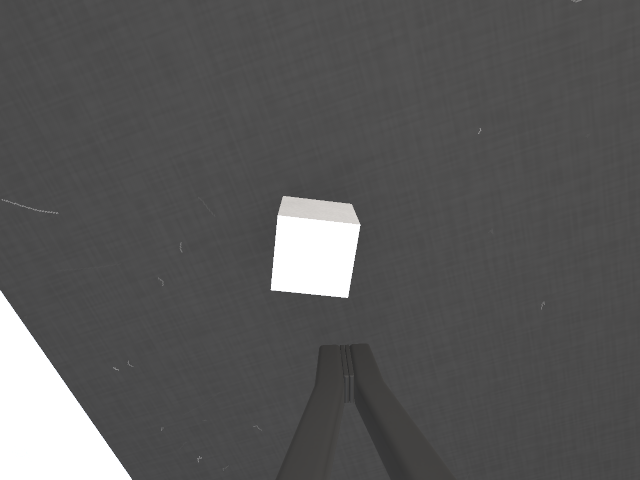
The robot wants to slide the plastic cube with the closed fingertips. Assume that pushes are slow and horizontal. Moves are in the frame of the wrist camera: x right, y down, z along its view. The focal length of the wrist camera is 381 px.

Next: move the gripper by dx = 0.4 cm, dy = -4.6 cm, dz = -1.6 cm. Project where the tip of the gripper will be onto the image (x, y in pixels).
(360, 234)

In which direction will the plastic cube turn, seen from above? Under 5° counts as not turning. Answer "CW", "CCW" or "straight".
CCW

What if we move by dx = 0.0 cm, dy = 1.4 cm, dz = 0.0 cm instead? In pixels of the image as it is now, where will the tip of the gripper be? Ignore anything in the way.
(344, 395)
